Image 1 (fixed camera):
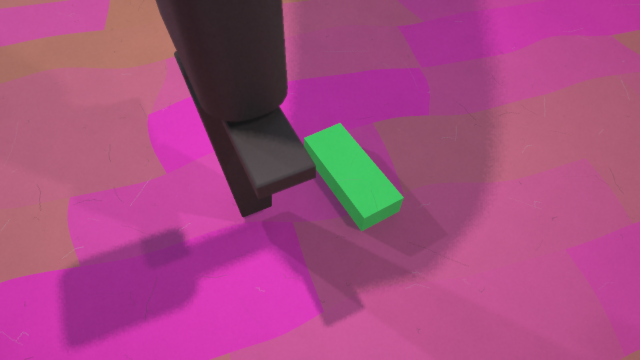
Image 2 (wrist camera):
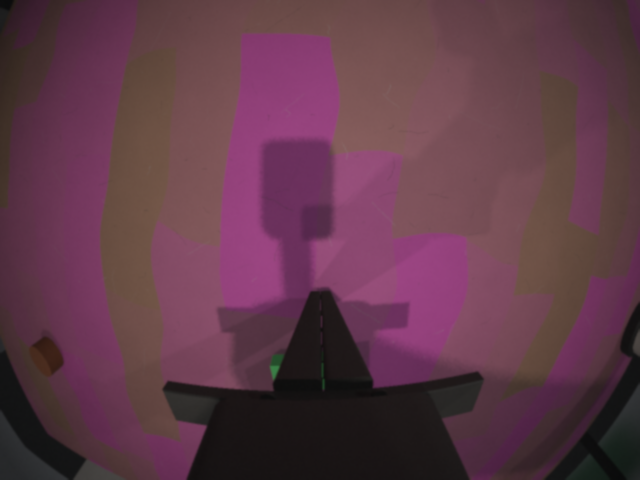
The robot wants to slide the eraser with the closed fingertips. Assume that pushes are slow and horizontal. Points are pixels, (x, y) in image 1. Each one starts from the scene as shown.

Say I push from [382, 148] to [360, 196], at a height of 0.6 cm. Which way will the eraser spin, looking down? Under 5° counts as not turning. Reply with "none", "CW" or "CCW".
CW

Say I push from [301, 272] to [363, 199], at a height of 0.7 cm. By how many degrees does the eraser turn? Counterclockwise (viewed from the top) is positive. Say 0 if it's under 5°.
25

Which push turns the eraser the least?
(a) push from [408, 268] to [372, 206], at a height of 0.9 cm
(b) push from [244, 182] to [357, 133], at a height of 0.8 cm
(a)

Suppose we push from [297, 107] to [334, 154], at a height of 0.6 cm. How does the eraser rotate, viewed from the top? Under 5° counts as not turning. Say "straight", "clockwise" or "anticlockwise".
straight

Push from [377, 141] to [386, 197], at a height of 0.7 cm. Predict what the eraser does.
It slides, and turns clockwise by about 15° (seen from above).

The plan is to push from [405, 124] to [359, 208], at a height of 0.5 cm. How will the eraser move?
It slides, and turns clockwise by about 35° (seen from above).

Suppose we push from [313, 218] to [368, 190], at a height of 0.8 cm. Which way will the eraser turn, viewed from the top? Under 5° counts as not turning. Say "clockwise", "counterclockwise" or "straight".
counterclockwise

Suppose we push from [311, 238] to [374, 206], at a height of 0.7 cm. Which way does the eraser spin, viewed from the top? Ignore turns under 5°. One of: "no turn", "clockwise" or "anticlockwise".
anticlockwise

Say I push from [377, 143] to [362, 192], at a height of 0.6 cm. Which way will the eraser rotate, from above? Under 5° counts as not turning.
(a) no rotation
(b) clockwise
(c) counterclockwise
b

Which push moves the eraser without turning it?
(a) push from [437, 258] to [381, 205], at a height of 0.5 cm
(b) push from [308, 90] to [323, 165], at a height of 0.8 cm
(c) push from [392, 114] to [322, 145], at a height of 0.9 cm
(a)
